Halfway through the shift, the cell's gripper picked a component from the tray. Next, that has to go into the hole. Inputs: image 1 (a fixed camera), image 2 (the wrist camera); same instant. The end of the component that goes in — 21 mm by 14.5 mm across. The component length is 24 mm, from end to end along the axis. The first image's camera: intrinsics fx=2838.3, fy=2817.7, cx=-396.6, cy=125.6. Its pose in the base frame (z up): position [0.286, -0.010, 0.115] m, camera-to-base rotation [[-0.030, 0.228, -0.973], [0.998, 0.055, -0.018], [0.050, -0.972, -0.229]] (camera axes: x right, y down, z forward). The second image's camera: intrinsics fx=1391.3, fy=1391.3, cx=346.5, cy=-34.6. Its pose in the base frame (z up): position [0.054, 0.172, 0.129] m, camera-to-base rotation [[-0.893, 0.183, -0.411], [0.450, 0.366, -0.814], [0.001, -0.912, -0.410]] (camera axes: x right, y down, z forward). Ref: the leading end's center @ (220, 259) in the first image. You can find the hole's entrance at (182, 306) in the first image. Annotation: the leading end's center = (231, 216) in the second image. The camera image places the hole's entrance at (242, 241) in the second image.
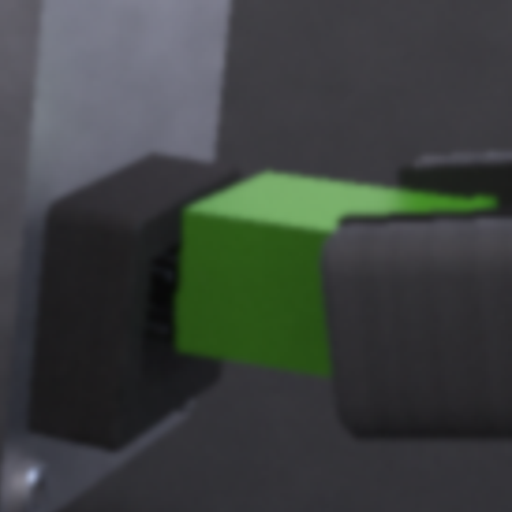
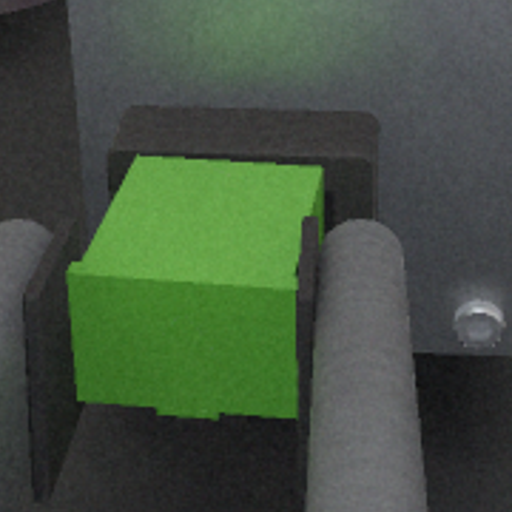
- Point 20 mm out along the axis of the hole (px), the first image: (373, 344)
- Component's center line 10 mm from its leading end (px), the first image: (314, 273)
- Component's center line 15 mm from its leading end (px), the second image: (203, 292)
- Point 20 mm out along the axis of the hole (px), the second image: (219, 354)
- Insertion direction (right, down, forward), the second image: [0.05, -0.41, 0.91]
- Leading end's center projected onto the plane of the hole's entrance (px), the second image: (235, 198)
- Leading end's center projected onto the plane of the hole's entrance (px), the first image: (185, 252)
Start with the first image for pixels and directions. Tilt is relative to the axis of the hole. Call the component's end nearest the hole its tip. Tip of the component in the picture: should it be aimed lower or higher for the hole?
higher
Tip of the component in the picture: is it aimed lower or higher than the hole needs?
lower
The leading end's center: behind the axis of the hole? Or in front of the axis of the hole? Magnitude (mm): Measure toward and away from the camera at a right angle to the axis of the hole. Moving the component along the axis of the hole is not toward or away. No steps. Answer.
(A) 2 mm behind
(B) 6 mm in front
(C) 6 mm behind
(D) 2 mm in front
D
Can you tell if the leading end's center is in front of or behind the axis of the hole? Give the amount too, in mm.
2 mm in front
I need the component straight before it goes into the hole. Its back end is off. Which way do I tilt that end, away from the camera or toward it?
Away from the camera.
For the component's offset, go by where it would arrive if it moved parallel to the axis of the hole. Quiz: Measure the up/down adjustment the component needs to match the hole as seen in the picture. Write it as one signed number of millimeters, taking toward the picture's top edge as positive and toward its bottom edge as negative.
-6 mm
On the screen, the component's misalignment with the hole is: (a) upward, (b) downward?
(a) upward
